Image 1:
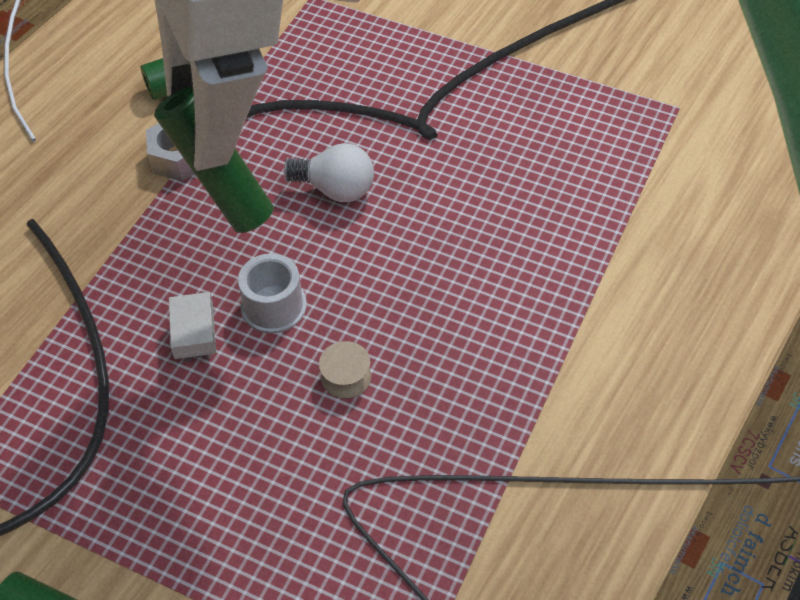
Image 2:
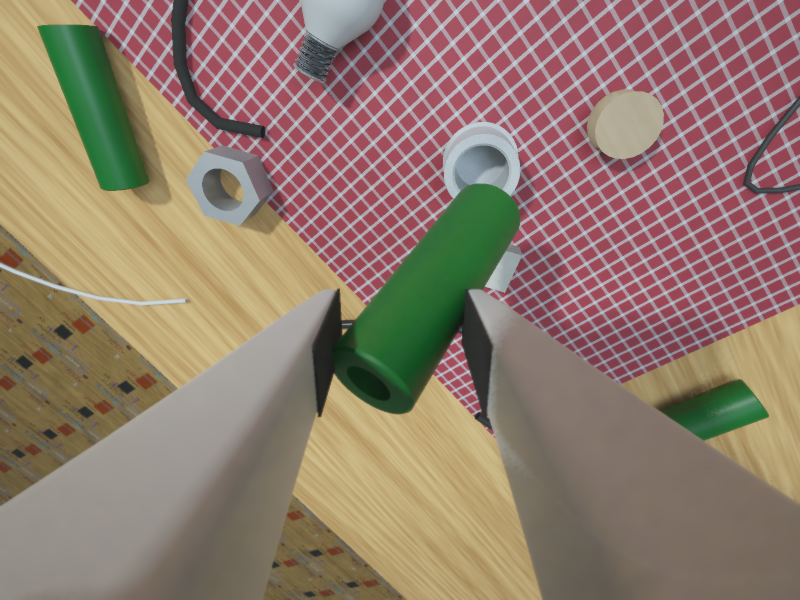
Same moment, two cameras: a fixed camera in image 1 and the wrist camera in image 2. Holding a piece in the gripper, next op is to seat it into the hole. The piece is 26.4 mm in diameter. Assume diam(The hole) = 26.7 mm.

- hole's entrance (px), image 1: (268, 277)
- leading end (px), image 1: (253, 217)
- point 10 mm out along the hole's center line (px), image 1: (266, 267)
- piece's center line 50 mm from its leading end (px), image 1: (206, 149)
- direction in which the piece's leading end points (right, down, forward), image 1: [0.43, 0.69, 0.58]
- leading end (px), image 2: (486, 215)
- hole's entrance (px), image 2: (481, 173)
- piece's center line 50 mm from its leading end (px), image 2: (424, 302)
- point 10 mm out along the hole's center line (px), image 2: (482, 178)
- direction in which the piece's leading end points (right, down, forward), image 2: [0.49, -0.65, 0.58]
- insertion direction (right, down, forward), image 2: [0.14, -0.48, 0.86]
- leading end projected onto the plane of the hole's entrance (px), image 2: (481, 177)
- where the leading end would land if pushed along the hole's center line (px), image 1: (265, 278)
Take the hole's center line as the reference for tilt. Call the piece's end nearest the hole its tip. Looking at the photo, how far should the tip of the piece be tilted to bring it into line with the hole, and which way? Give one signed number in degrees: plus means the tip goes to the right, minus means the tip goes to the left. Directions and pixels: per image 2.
-22.2°
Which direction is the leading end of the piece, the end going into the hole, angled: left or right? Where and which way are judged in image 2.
right
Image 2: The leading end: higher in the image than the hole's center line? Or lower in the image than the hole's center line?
lower
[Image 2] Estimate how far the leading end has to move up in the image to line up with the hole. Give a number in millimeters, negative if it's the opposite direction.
1.9
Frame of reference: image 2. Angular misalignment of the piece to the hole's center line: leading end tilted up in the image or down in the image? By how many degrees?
up, 16.4°
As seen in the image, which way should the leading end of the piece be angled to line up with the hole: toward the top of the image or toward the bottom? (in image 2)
bottom
